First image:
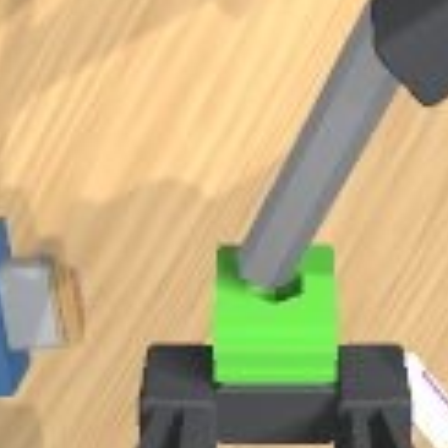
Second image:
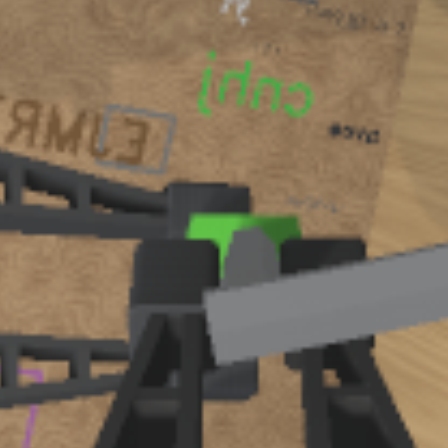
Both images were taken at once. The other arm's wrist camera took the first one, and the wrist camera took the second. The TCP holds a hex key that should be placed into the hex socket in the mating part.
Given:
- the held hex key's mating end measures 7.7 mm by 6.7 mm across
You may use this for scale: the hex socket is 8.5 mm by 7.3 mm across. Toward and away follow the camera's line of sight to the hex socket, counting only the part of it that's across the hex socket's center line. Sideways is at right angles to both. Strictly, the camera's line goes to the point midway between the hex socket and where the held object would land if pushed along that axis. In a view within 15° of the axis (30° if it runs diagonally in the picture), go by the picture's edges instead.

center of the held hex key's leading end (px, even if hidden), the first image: x=261, y=270
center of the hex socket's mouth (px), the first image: x=275, y=283
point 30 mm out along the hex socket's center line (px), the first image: x=275, y=85
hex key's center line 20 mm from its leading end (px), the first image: x=318, y=165
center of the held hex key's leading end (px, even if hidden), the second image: x=250, y=249
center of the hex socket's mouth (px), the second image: x=248, y=264
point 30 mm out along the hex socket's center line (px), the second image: x=280, y=204
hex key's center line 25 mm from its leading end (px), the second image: x=250, y=263
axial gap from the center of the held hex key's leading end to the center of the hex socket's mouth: 2.2 mm
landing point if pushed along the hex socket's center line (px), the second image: x=248, y=252
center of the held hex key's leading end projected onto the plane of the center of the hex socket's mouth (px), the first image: x=261, y=283

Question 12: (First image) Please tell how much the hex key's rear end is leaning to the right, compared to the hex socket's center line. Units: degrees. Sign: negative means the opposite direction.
21

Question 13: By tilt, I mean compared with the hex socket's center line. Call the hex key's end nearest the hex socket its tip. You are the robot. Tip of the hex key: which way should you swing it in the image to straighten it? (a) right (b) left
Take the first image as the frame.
a

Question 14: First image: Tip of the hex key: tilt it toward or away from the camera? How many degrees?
Toward, 9°
